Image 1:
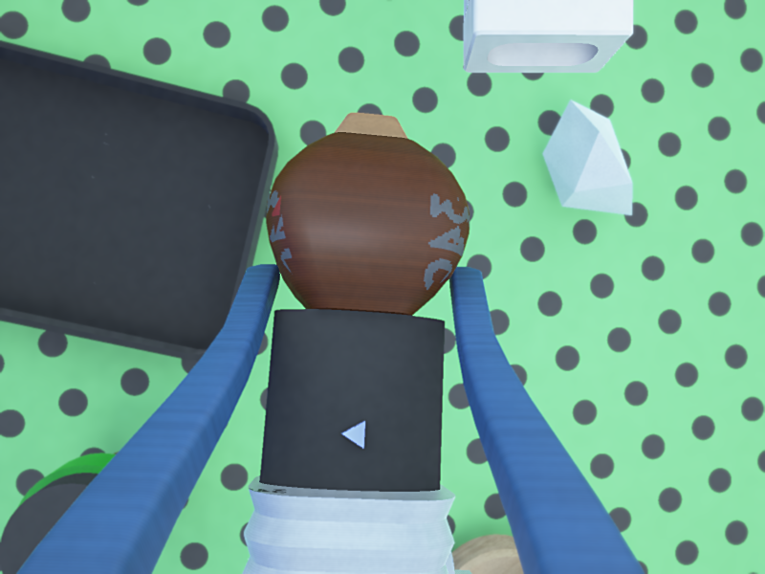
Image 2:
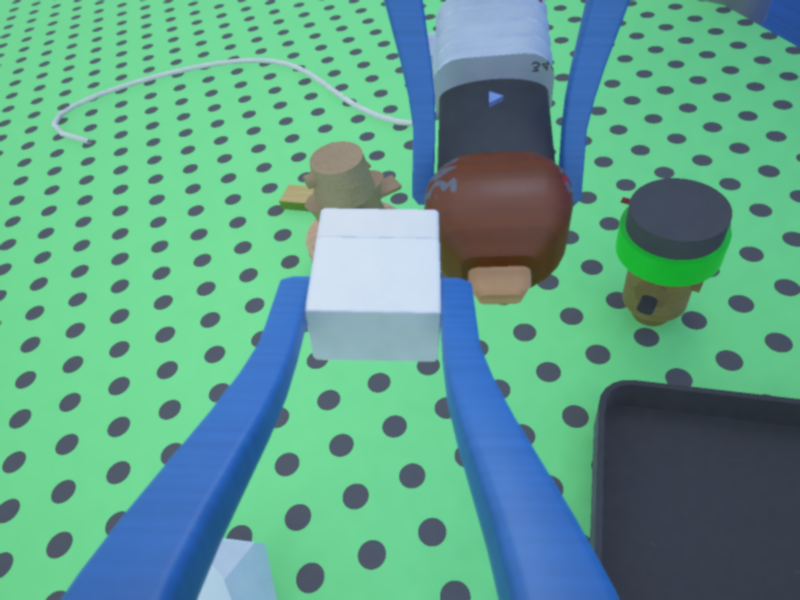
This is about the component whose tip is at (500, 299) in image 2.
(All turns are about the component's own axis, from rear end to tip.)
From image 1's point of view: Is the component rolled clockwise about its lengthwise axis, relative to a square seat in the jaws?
Yes

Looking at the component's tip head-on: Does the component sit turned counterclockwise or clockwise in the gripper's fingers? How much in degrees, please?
Counterclockwise, 7 degrees

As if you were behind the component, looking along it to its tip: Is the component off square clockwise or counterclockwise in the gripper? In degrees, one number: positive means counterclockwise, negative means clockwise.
-7
